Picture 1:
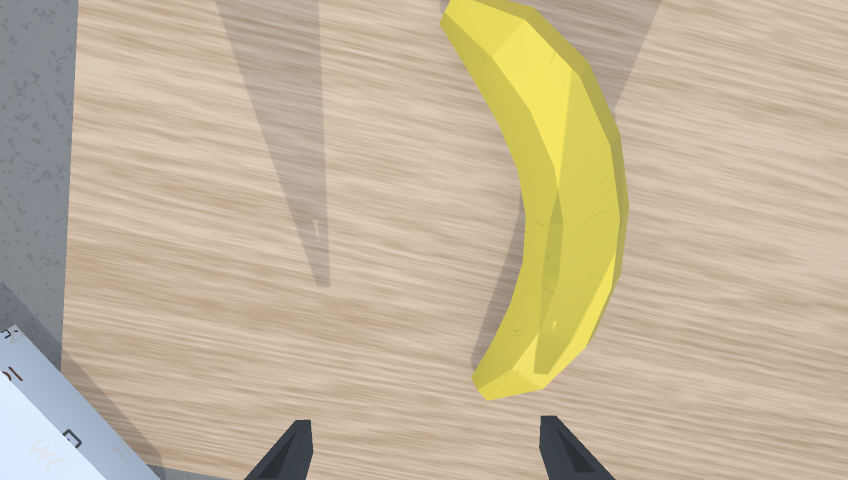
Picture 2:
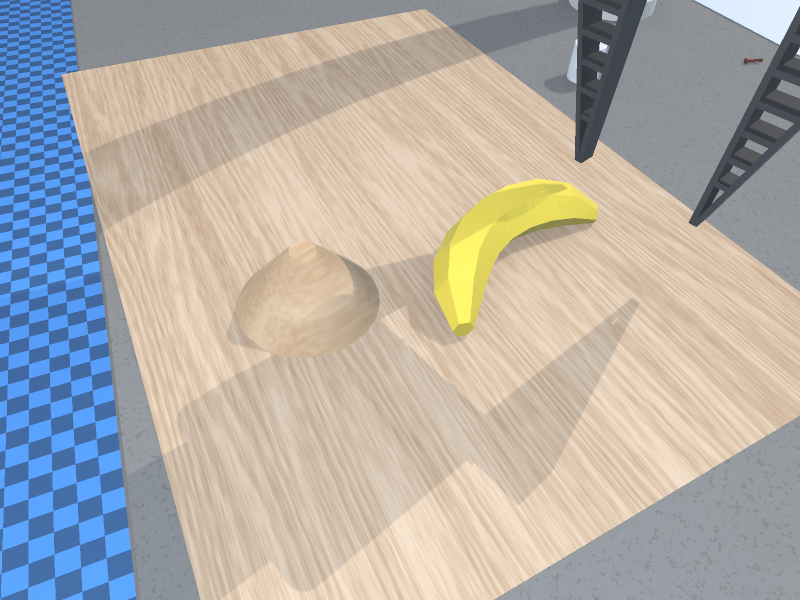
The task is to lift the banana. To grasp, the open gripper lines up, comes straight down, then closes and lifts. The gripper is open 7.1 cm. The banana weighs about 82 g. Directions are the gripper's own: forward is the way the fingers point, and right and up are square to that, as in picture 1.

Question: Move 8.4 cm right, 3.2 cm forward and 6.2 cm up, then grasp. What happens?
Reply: A finger hits the banana on the way in.

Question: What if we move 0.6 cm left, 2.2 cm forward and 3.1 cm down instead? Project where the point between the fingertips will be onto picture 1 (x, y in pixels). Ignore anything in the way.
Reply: (409, 469)

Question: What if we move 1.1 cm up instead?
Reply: (425, 403)

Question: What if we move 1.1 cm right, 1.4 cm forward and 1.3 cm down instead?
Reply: (456, 439)

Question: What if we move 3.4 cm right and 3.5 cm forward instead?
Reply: (515, 374)

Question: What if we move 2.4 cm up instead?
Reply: (424, 364)

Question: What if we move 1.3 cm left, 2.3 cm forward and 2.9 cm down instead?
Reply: (390, 462)

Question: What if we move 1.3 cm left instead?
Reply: (383, 434)
